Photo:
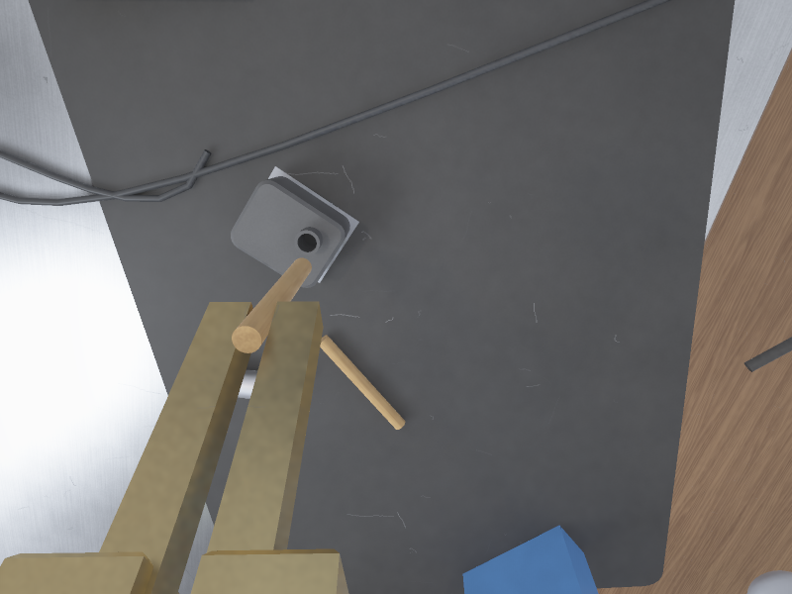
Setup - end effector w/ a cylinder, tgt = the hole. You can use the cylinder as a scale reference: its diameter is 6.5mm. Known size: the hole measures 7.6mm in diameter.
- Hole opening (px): (307, 242)
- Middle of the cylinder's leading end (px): (302, 267)
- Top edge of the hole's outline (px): (306, 233)
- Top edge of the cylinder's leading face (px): (301, 257)
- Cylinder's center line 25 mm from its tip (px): (286, 288)
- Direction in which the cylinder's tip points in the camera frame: [-0.01, -0.31, 0.95]
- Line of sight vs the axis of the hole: 16 deg
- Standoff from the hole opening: 25 mm
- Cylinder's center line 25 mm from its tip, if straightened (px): (286, 288)

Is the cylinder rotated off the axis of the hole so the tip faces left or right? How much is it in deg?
0 deg

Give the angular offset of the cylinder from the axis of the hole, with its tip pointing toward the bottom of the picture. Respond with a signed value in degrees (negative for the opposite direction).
0

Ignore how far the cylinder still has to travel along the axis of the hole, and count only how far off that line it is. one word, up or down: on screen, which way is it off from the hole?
down

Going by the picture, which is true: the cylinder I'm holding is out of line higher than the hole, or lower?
lower
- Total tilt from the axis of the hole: 0 deg
